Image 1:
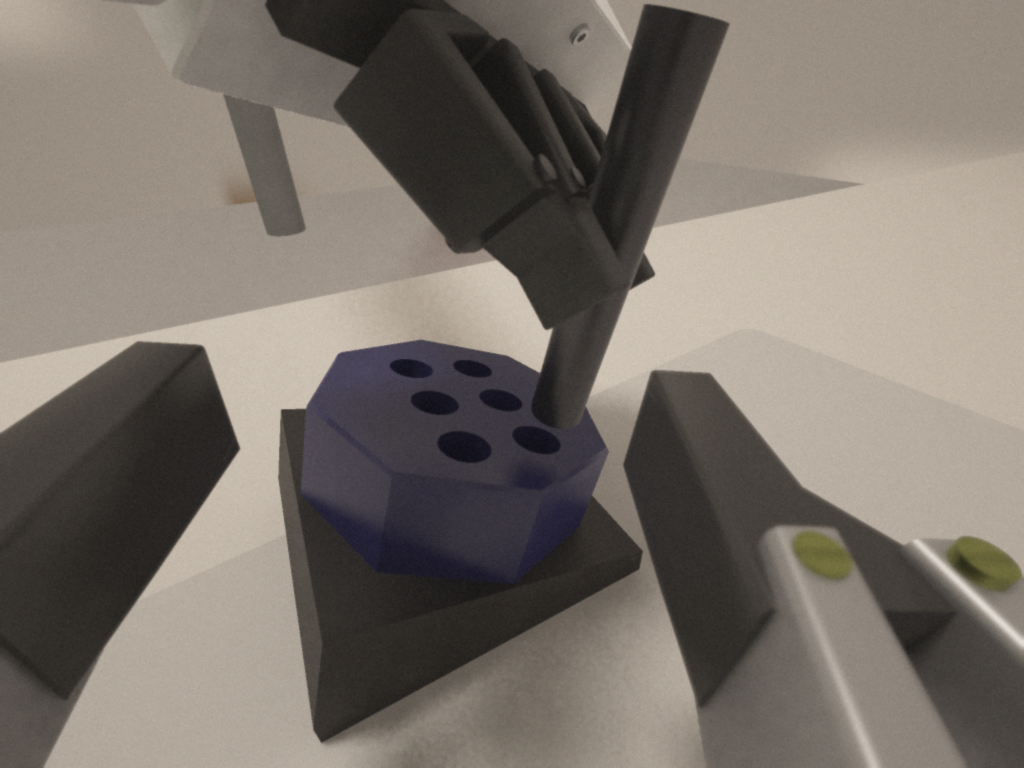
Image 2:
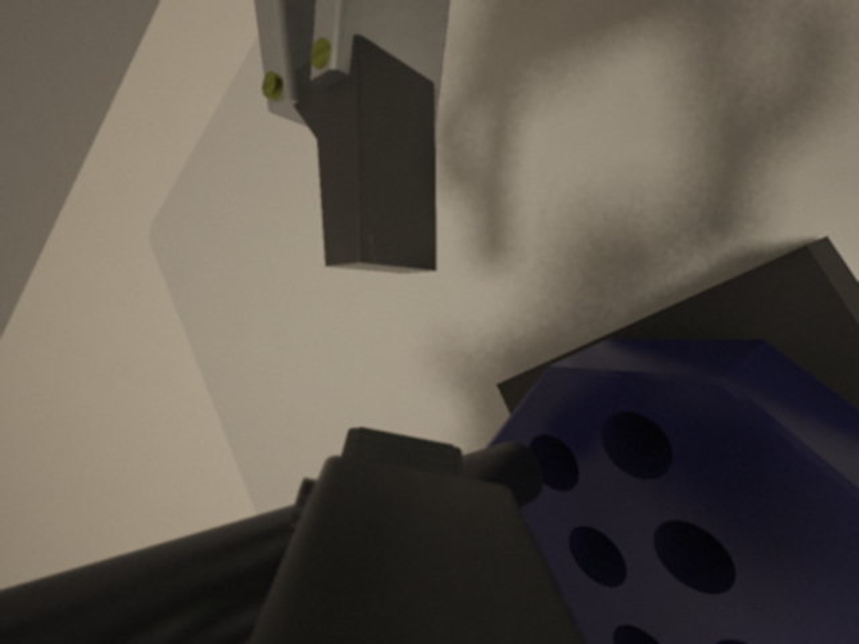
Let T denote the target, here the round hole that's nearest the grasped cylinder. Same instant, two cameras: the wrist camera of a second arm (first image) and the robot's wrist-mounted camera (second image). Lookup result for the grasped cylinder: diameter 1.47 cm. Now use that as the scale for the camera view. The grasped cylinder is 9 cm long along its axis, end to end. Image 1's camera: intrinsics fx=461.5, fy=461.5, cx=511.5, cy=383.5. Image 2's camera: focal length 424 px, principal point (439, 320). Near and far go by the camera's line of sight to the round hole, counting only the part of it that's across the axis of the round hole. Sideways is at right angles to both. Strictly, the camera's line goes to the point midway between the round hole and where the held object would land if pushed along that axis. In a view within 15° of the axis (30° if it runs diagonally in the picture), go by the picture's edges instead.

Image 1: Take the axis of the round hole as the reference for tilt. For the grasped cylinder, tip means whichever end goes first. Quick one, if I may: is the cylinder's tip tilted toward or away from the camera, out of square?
Away

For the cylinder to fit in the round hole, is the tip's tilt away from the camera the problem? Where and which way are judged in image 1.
Yes

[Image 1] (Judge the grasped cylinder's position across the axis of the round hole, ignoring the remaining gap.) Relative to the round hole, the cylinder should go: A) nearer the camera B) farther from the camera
B

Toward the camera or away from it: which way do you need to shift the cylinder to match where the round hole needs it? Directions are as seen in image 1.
Away

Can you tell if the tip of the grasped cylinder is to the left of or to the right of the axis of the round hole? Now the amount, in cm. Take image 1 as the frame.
Right, 0.3 cm

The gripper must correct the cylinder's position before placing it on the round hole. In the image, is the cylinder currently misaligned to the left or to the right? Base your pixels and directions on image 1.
To the right

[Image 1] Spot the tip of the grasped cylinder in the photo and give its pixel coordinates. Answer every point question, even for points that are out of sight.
(555, 411)

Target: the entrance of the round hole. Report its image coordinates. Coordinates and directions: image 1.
(536, 439)

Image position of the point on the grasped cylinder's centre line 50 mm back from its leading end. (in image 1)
(610, 243)

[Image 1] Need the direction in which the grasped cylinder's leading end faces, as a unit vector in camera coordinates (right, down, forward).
[-0.18, 0.77, 0.61]

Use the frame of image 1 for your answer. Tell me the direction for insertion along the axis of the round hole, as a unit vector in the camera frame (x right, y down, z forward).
[-0.24, 0.88, 0.41]

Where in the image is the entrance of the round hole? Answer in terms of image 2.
(552, 462)

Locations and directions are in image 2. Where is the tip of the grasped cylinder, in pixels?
(516, 472)

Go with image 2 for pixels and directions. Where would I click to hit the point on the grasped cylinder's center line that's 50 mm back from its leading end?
(333, 543)

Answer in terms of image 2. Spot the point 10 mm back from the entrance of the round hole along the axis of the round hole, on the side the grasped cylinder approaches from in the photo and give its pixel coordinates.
(529, 479)

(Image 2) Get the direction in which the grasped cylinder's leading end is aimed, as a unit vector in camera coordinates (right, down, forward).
[0.70, 0.03, 0.71]

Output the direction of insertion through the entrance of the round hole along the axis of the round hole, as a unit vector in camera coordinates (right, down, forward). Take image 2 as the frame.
[0.73, -0.19, 0.65]

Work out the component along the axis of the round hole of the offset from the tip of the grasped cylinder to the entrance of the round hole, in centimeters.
1.1 cm

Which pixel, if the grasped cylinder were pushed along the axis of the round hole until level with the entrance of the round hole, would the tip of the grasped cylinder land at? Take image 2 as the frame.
(543, 453)

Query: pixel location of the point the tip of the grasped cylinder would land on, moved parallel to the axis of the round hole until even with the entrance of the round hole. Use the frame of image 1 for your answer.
(545, 444)

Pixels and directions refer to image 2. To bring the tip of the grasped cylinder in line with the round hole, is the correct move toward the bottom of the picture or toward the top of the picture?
Down

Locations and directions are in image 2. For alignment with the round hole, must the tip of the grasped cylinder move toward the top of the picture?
No
